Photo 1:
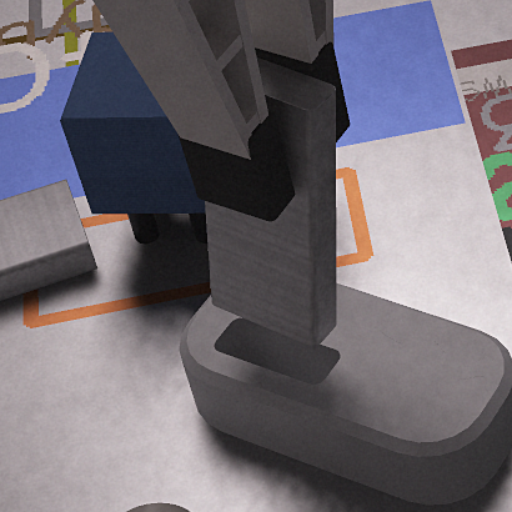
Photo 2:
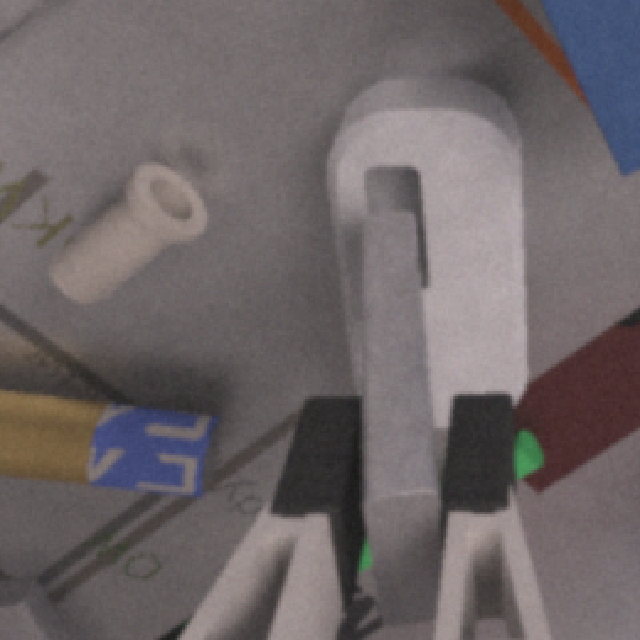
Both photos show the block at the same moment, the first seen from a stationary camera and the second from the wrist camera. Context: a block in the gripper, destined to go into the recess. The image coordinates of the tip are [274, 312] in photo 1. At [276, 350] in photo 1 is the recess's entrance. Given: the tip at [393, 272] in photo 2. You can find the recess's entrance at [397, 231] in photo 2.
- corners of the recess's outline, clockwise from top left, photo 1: [236, 315], [344, 352], [319, 387], [209, 348]
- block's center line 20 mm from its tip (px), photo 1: [270, 223]
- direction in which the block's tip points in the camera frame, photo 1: [-0.08, 0.74, 0.66]
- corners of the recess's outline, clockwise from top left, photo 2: [362, 167], [419, 165], [430, 291], [376, 293]
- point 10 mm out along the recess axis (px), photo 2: [391, 266]
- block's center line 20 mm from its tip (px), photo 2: [399, 368]
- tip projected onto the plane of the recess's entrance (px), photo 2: [400, 238]
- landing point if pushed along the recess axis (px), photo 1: [283, 351]

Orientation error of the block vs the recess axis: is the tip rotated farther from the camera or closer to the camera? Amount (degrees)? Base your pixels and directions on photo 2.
4° closer

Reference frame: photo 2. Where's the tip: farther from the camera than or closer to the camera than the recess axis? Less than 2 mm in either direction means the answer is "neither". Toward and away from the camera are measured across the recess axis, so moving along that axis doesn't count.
neither

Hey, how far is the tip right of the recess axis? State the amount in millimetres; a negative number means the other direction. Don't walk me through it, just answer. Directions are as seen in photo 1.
+1

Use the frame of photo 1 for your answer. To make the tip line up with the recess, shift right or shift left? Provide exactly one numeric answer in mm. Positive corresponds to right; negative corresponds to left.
-1

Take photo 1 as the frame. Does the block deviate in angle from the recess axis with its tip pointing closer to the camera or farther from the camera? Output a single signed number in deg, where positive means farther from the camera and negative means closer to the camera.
-1
